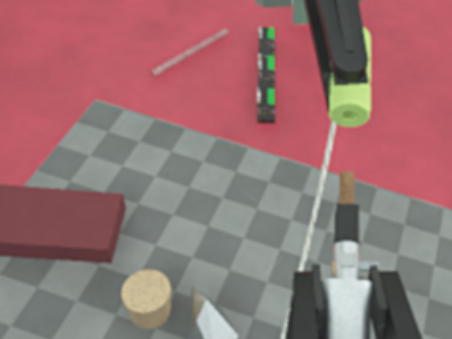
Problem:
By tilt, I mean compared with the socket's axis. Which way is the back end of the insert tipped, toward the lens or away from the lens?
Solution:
Away from the lens
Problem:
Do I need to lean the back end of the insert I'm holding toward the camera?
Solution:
Yes.
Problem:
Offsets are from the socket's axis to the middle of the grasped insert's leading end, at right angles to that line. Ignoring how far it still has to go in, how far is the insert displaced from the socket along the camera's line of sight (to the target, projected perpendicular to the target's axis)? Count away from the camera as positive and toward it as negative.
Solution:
-9.9 mm
